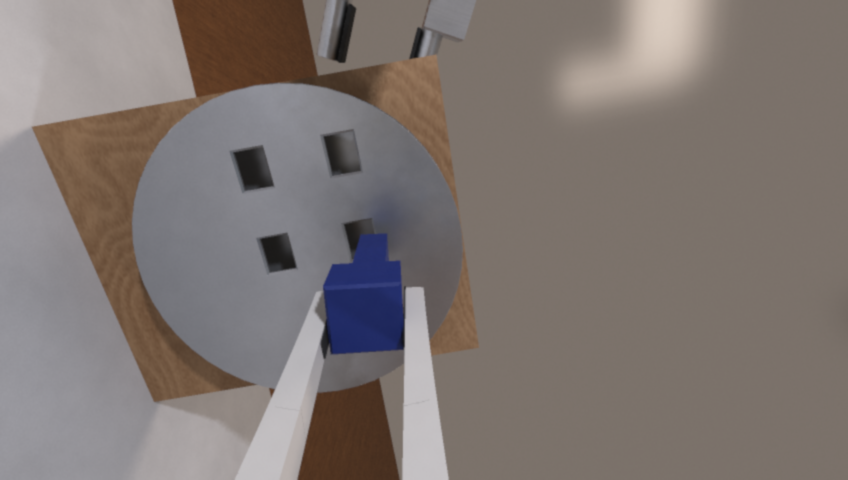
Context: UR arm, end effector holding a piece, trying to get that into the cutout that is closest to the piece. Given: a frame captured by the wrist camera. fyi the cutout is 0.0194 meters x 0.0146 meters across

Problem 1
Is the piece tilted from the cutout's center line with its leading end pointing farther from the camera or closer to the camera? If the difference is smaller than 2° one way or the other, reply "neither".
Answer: neither
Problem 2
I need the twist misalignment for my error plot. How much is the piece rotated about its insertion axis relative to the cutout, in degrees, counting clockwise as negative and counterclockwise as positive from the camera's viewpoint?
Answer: -7.8°
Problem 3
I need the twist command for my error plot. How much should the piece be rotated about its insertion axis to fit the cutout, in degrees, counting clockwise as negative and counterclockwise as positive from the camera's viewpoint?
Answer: 7.8°
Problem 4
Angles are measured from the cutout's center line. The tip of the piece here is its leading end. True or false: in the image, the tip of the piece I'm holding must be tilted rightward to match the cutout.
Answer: True
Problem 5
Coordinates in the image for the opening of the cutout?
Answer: (361, 240)
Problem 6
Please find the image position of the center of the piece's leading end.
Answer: (375, 251)
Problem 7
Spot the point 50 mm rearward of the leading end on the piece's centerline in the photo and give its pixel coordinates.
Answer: (369, 292)
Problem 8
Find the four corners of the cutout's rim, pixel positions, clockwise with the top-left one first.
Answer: (343, 224), (371, 219), (378, 254), (351, 259)
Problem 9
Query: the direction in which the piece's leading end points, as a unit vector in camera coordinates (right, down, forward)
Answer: [-0.07, -0.29, 0.96]
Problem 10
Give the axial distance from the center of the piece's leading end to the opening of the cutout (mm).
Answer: 11.1 mm
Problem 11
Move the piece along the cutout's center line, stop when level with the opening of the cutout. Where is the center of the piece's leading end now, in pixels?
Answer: (376, 244)
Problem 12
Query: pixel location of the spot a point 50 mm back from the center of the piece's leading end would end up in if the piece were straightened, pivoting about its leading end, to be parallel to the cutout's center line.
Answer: (364, 293)
